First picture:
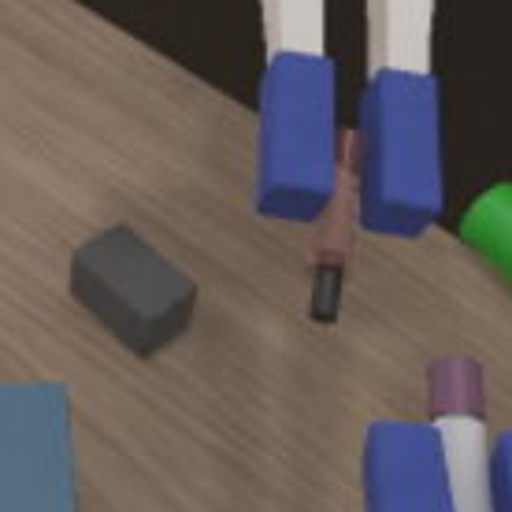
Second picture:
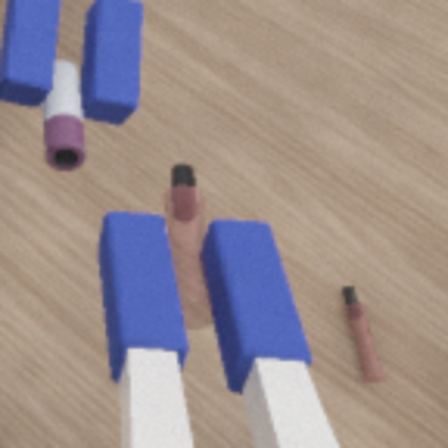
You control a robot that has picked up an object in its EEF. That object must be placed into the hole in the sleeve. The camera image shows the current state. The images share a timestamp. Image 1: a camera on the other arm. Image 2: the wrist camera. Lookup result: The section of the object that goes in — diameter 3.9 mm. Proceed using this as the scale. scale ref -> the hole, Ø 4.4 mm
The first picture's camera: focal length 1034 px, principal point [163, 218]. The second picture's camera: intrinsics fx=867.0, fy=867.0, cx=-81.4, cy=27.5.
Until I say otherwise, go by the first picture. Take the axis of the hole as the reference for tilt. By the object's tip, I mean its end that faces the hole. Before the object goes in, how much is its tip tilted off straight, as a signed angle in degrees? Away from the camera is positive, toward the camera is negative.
-3°
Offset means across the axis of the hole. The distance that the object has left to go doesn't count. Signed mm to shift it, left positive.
-17 mm
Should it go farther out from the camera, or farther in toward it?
Farther out from the camera, 9 mm.
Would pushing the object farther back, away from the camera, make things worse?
No
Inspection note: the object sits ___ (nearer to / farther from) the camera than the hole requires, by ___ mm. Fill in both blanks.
Nearer to, 9 mm
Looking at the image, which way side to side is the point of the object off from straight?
Left
